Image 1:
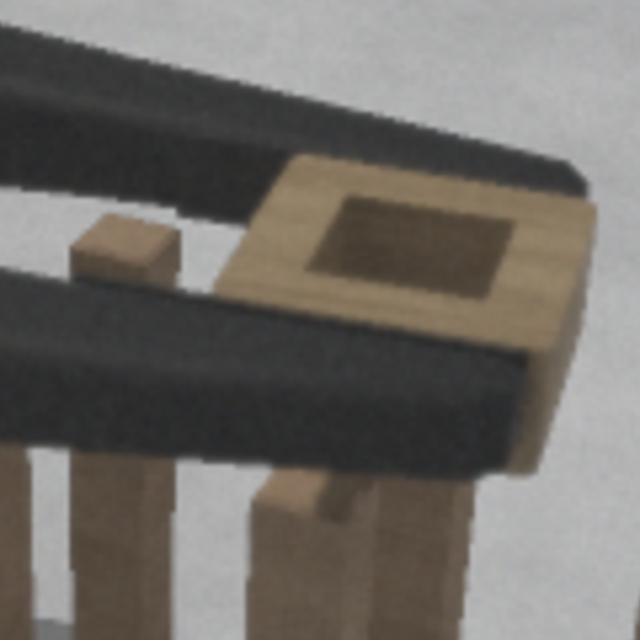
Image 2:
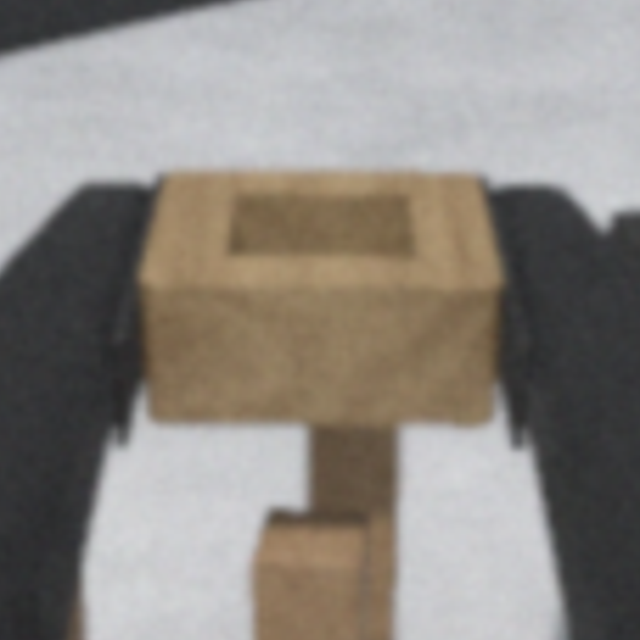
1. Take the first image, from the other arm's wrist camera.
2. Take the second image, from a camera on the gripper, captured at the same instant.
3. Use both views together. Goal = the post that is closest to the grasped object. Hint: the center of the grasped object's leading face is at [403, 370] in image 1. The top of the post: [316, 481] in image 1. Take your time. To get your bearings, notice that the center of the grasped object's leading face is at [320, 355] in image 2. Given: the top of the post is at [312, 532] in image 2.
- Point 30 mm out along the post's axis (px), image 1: [341, 85]
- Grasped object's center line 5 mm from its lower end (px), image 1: [408, 304]
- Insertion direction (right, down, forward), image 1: [-0.08, 0.86, 0.51]
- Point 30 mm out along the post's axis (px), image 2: [314, 96]
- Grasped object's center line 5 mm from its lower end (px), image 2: [321, 286]
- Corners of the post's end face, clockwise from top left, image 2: [272, 506], [363, 512], [354, 559], [258, 552]
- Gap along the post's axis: 10.4 mm
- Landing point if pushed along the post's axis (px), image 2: [319, 492]
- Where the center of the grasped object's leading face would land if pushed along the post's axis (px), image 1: [392, 499]
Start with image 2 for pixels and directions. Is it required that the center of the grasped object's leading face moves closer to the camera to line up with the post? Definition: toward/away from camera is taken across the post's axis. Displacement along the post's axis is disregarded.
Yes
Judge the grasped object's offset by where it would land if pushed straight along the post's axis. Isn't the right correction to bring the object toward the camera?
Yes
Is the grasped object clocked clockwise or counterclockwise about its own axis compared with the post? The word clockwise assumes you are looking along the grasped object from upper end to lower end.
Counterclockwise
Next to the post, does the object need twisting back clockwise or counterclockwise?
clockwise
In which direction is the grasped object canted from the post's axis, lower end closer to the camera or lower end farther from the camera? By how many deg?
0 deg
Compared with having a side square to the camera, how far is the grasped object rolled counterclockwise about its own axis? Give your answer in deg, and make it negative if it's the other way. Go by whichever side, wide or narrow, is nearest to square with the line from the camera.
0
